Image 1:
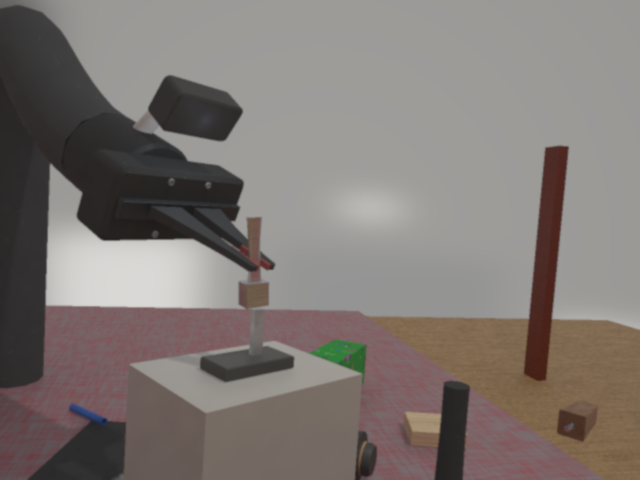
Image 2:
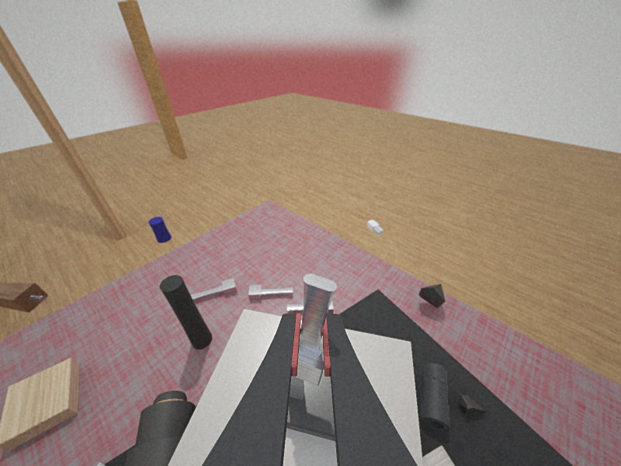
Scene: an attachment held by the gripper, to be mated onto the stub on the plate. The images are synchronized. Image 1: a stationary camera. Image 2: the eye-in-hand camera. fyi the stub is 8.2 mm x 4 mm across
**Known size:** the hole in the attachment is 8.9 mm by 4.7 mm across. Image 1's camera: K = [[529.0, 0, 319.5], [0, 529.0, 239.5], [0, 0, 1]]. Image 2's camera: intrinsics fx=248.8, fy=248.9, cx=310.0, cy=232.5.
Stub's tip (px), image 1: (258, 309)
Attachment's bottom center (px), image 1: (253, 305)
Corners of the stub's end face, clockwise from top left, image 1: (251, 309), (261, 308), (265, 309), (255, 310)
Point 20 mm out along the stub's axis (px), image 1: (260, 279)
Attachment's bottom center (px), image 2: (305, 365)
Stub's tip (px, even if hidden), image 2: (293, 369)
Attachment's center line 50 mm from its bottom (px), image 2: (317, 299)
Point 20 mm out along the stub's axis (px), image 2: (292, 349)
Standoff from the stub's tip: 3 mm
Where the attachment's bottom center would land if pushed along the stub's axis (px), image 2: (305, 368)
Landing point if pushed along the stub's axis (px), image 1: (253, 310)
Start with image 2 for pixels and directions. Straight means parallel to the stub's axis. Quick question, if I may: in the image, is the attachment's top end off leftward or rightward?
It is off 5° rightward.
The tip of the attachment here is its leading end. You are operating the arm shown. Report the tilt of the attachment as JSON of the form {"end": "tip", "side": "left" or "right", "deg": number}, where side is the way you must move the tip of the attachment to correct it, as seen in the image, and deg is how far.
{"end": "tip", "side": "right", "deg": 5}
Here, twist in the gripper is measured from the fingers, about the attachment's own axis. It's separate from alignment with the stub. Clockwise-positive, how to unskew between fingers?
-19°
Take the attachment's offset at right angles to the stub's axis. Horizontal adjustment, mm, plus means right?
-5 mm
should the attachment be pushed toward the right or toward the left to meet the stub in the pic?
toward the left
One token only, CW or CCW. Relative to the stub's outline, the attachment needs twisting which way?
CCW
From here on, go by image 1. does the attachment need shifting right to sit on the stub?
yes
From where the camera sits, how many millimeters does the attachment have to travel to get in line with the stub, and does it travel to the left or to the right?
3 mm, to the right
